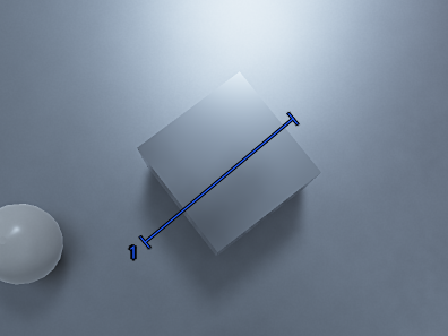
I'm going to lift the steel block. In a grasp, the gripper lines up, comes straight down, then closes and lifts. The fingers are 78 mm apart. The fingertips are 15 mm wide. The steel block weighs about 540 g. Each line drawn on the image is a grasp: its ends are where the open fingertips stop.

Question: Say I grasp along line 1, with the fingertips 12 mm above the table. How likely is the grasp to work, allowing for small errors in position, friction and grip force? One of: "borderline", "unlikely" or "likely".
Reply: likely
